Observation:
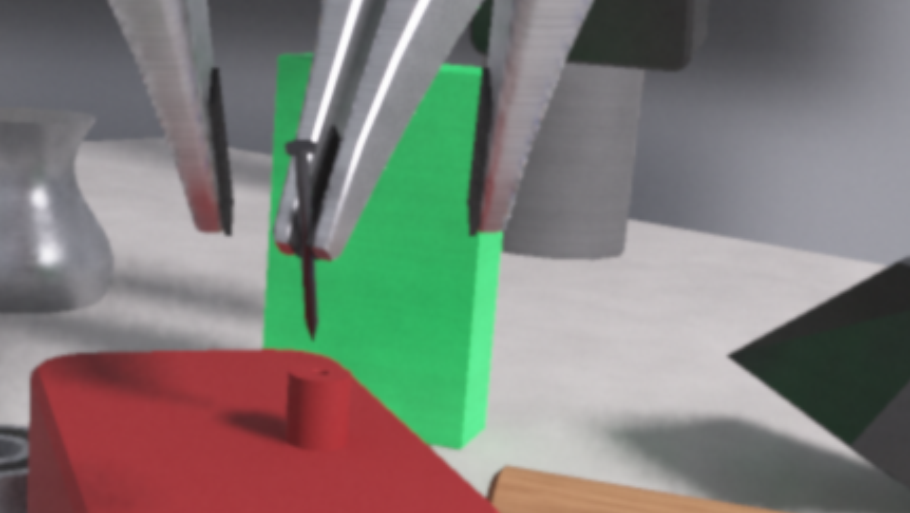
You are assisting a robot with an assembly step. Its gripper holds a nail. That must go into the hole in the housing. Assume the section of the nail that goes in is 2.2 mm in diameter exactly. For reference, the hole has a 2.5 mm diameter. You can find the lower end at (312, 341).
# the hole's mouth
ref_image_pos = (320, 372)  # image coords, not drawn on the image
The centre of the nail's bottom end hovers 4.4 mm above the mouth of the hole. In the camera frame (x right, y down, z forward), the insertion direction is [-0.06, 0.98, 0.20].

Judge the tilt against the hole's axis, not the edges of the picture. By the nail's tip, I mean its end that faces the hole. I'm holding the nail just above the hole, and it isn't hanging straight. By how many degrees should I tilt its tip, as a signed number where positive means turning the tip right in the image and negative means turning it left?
-6.2°

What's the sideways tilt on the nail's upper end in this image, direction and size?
Left, 6.2°

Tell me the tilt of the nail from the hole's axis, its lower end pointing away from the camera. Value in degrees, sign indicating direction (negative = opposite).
14.3

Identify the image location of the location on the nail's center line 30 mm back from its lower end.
(302, 166)

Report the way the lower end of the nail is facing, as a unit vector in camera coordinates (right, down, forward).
[0.04, 0.90, 0.43]

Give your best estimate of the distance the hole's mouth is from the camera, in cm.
22.2 cm

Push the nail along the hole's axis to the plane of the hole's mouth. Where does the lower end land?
(311, 367)
